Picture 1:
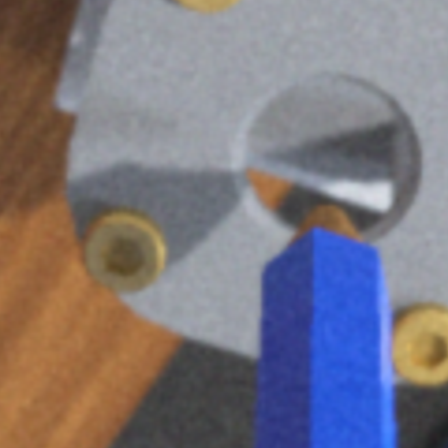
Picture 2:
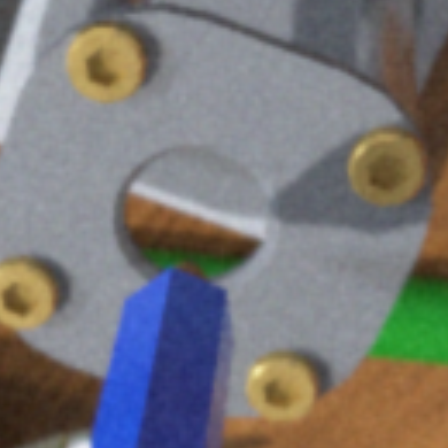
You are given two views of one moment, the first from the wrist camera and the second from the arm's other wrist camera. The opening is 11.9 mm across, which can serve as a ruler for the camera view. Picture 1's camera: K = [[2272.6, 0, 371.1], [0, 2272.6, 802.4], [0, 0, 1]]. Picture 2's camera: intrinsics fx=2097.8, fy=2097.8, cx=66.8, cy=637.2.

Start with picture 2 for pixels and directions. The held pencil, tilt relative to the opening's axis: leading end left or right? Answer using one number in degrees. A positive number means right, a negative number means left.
1
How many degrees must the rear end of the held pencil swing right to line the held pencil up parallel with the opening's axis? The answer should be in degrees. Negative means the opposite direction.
1
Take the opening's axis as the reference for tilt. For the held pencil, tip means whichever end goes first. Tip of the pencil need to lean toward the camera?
Yes
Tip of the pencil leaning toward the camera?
No
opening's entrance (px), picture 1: (327, 165)
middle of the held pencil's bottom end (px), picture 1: (326, 201)
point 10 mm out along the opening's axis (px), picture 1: (325, 224)
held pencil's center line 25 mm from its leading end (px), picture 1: (325, 409)
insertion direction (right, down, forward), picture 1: [-0.01, -0.62, 0.79]
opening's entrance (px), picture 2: (196, 222)
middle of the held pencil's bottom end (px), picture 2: (190, 264)
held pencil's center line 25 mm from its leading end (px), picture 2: (164, 405)
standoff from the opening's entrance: 6.8 mm
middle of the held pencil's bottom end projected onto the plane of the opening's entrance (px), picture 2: (195, 225)
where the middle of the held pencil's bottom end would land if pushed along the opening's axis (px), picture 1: (327, 162)
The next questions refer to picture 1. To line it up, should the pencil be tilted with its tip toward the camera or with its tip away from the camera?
Tilt it 6° with its tip away from the camera.
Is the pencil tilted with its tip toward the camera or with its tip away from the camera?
It's tilted 6° with its tip toward the camera.
